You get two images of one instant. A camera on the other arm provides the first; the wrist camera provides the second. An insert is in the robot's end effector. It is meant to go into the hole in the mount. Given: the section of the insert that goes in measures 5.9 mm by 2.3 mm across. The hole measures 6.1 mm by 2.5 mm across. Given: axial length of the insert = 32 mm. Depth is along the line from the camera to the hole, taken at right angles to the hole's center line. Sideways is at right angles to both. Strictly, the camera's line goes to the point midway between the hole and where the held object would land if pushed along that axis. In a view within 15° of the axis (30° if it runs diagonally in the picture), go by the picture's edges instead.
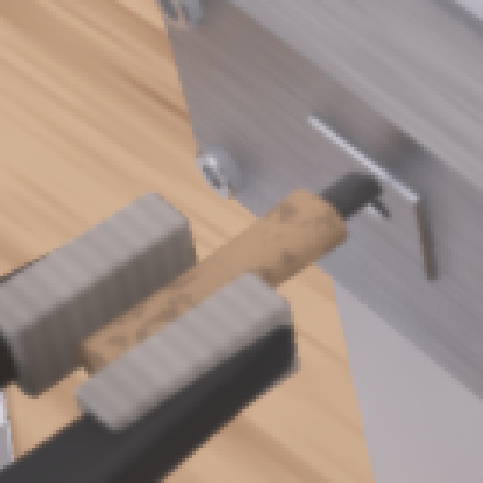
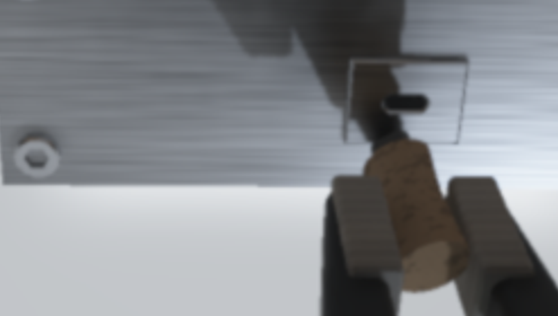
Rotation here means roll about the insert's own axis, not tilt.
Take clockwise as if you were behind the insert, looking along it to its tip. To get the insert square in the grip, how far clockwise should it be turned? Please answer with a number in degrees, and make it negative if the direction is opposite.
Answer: 29
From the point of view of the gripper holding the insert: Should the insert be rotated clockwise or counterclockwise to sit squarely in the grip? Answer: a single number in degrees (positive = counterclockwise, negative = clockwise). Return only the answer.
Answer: -29
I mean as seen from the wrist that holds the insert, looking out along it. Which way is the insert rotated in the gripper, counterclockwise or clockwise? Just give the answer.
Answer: counterclockwise
